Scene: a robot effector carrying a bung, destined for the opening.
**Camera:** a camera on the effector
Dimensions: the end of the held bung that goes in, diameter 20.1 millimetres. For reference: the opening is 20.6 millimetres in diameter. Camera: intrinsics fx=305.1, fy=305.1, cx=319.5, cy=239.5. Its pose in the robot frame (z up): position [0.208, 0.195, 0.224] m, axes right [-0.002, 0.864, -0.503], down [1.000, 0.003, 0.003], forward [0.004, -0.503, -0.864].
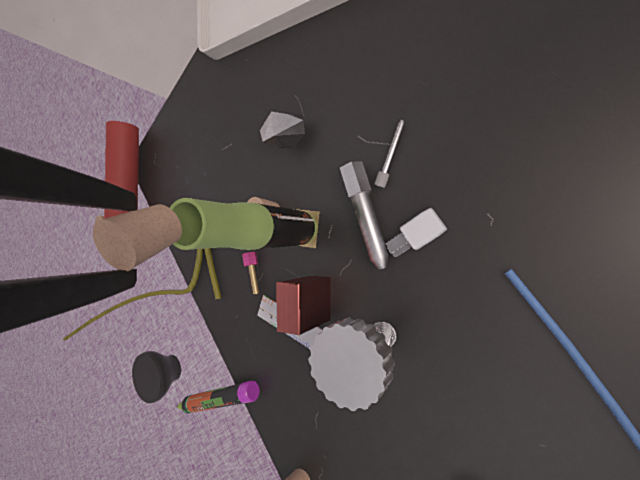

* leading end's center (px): (165, 224)
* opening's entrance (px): (184, 223)
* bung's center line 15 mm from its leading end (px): (136, 236)
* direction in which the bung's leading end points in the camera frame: [0.35, -0.38, 0.86]
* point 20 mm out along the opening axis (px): (147, 222)
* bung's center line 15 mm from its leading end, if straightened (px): (134, 223)
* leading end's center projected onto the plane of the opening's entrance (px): (179, 224)
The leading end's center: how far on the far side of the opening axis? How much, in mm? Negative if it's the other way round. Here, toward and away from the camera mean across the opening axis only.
4
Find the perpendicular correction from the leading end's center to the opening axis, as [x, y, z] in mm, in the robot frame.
[-0.2, 3.5, -0.6]
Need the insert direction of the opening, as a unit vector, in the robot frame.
[-0.02, -0.16, -0.99]
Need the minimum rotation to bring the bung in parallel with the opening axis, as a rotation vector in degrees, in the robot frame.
[-1, -21, 3]
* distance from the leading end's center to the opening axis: 4 mm
